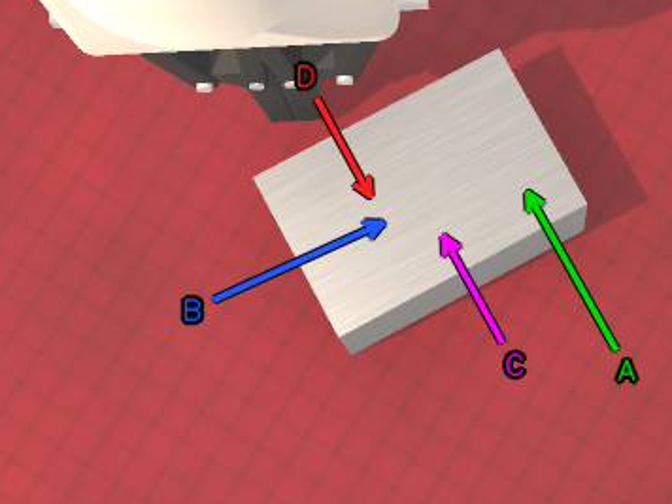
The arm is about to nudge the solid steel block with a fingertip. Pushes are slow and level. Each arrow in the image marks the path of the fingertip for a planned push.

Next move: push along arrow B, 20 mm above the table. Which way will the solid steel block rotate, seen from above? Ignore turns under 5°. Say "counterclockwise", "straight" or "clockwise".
straight
